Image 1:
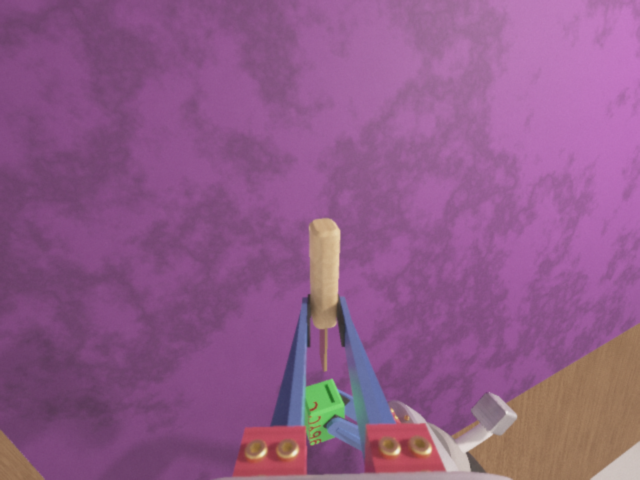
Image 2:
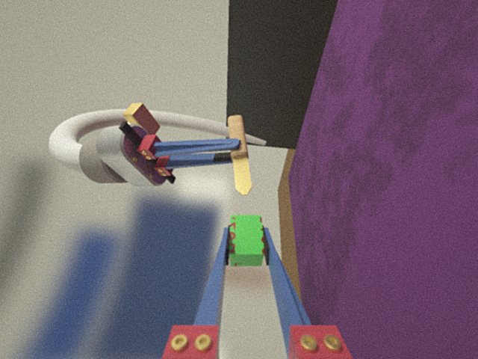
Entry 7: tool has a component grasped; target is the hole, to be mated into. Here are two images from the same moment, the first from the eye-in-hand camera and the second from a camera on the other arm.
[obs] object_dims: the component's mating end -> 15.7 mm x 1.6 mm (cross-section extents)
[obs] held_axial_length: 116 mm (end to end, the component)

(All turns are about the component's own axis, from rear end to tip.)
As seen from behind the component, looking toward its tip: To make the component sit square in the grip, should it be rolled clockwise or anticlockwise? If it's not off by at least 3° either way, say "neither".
clockwise
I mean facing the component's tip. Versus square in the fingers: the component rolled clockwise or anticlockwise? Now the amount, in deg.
clockwise, 12°
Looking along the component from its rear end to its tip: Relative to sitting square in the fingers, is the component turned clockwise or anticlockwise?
anticlockwise
